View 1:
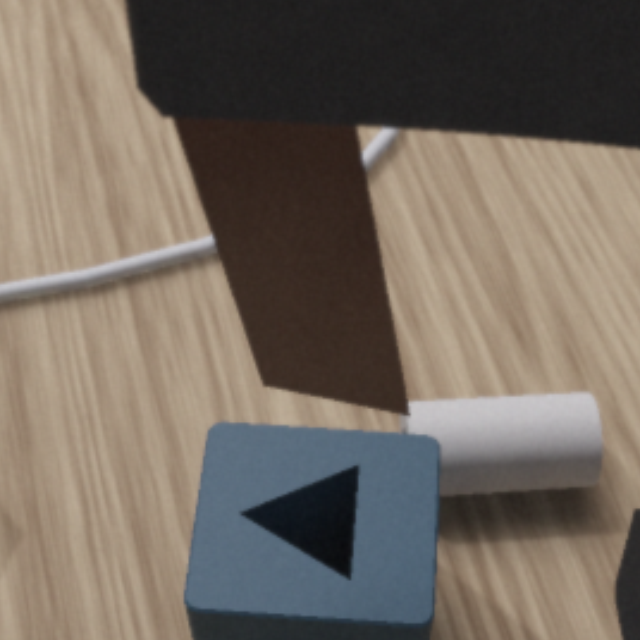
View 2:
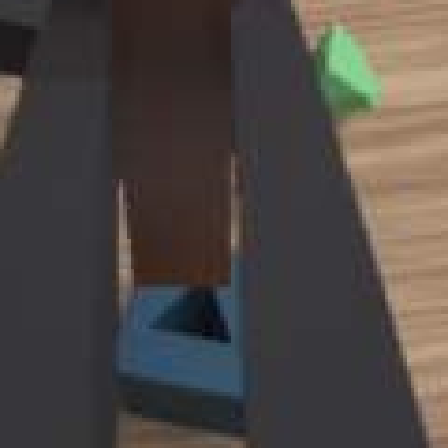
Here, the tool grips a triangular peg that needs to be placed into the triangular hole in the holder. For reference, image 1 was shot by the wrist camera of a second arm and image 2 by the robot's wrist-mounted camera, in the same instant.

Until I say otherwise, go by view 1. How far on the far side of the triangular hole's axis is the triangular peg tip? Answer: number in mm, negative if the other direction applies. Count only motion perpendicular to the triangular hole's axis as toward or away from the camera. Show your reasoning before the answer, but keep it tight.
View 1: lower end at [350, 365], triangular hole at [316, 518]
View 2: lower end at [181, 264], triangular hole at [196, 313]
Let g be the gap along the axis, d the offset away from view 1's camera, and s the offset to the right in view 1
s ≈ 3.6 mm
In view 1 it looks 16.0 mm out along the axis: 0.5 g + 0.86 d - 0.02 s = 16.0
In view 2 it looks -1.5 mm across the axis (right is positive): 0.96 d - 0.28 s = -1.5
Solving: g = 33.0 mm, d = -0.5 mm
Answer: -0.5
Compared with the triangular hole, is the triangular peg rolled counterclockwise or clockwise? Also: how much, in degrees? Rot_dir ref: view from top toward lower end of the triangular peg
14 degrees counterclockwise
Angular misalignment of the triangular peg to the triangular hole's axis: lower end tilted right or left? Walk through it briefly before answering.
Lower end at [350, 365]
30 mm back along its center line: [300, 158]
If it were straight, that would be at [357, 155]
The difference has a component of 56.6 px left
At about 11.73 px/mm, that's 56.6 / 11.73 = 4.8 mm
Its top leans asin(4.8 / 30) = 9° that way, so its lower end points right
Answer: Right
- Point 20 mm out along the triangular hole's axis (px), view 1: [316, 429]
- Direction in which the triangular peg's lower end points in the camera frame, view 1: [0.16, 0.45, 0.88]
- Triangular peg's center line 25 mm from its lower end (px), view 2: [178, 175]
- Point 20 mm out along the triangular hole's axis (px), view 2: [191, 274]
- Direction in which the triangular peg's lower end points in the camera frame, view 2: [0.00, 0.72, 0.69]
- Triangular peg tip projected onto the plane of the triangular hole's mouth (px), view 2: [190, 330]
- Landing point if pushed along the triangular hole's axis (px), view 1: [344, 522]
